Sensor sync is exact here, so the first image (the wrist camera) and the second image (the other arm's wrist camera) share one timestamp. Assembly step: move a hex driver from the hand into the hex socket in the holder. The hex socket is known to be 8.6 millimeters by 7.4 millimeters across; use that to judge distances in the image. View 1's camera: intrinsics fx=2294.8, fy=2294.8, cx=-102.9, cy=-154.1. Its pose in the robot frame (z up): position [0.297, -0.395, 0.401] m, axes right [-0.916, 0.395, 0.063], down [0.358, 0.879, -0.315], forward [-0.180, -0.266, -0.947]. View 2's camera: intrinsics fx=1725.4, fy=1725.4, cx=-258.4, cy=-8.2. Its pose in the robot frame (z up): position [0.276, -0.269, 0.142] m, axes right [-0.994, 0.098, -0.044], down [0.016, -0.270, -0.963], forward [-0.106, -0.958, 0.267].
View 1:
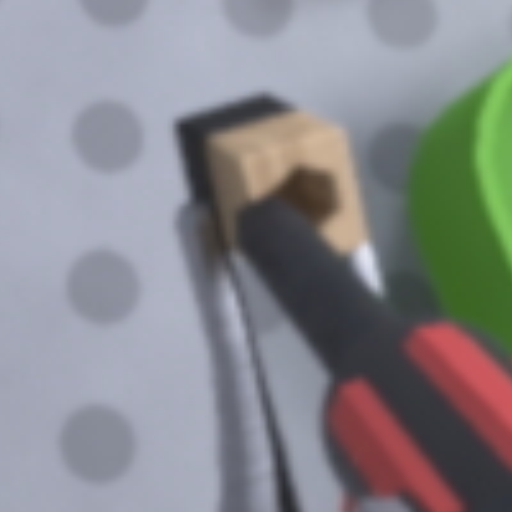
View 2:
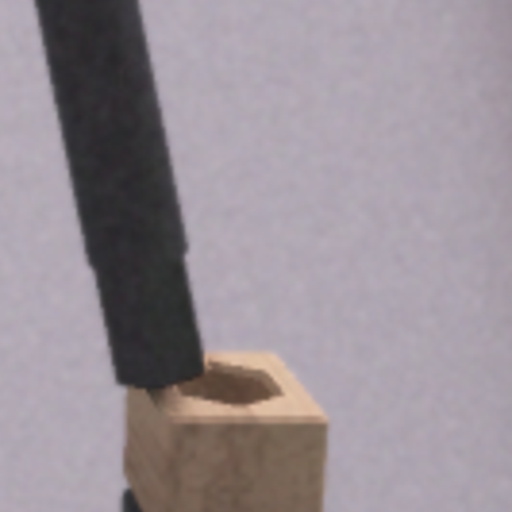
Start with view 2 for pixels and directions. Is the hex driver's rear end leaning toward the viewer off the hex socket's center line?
No

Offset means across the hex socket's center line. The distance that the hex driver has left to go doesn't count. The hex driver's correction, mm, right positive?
4.9 mm

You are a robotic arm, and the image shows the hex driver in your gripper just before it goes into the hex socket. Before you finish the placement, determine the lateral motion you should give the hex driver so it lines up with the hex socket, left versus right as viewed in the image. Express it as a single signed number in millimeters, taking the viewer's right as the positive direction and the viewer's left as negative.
+4.9 mm

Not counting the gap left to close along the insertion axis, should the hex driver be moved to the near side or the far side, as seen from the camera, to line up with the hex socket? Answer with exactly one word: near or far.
far

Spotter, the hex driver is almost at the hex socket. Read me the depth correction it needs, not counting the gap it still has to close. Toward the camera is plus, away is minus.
-2.3 mm

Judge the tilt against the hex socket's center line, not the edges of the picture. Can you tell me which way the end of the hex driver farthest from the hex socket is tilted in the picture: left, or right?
Left

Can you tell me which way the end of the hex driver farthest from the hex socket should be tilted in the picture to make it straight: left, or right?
Right

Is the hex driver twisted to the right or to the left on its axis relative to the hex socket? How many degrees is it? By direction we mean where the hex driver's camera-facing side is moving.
Left, 14 degrees
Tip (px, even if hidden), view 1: [266, 227]
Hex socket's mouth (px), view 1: [305, 203]
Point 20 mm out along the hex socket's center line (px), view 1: [380, 249]
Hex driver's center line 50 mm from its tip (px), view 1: [352, 331]
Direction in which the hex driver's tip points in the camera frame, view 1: [0.01, -0.02, 1.00]
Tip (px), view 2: [161, 375]
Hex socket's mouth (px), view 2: [223, 382]
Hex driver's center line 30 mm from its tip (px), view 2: [89, 16]
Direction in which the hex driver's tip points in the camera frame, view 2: [0.21, 0.98, 0.04]
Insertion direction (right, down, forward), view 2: [0.00, 0.99, 0.16]
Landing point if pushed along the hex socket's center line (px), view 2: [161, 387]
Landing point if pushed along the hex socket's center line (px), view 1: [263, 225]

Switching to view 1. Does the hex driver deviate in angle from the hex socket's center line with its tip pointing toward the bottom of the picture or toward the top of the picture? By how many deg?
Down, 4 degrees

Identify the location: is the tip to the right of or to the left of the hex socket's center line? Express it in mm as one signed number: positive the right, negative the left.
-5.0

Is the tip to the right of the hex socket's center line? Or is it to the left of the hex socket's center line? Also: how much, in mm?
Left, 5.0 mm

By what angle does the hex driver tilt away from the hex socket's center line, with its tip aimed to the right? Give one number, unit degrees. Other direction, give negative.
13

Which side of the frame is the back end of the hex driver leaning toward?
Left
